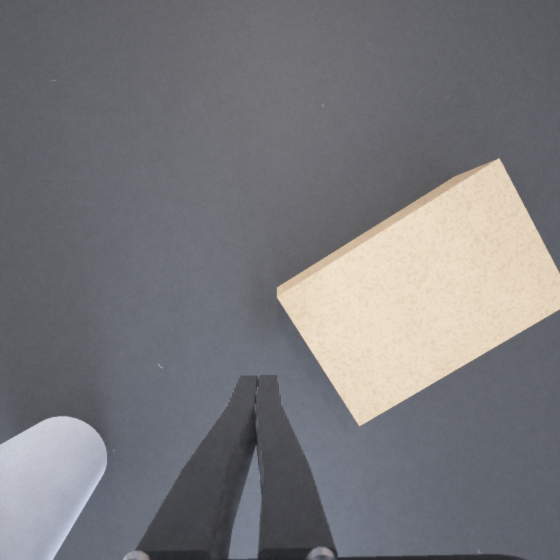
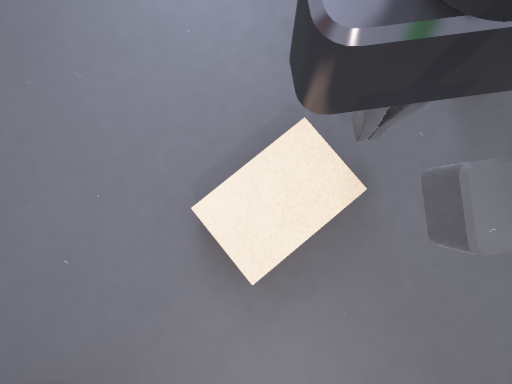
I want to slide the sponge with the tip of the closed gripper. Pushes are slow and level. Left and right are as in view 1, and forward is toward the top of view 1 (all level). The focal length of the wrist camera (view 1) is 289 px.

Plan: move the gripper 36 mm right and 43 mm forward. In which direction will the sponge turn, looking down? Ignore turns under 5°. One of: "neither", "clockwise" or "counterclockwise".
clockwise
